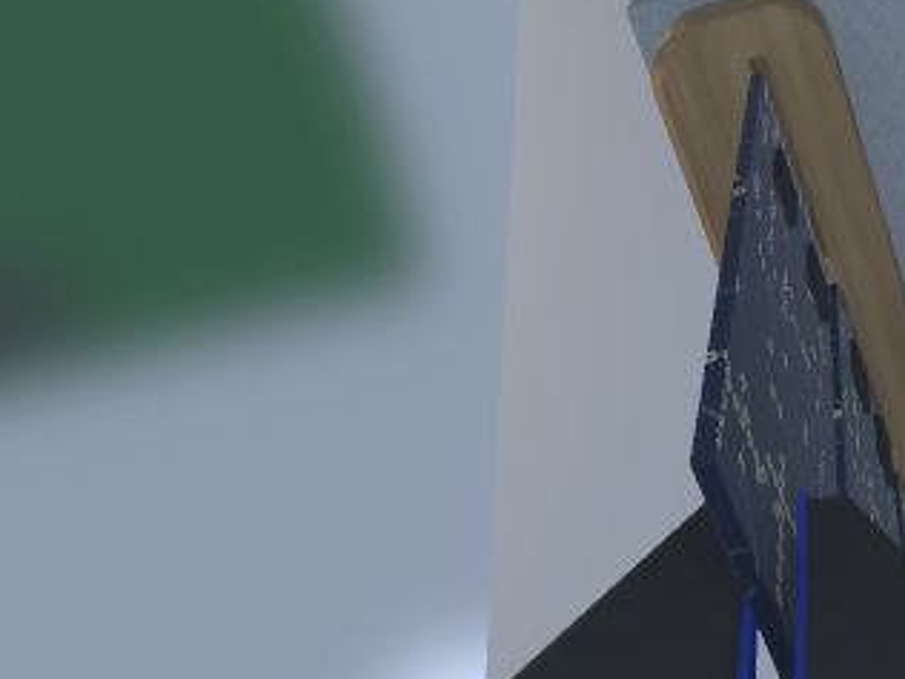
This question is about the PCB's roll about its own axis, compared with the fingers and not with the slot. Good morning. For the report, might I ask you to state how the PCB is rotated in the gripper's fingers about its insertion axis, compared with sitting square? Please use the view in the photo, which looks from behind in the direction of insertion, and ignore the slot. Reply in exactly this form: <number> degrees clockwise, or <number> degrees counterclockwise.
15 degrees counterclockwise
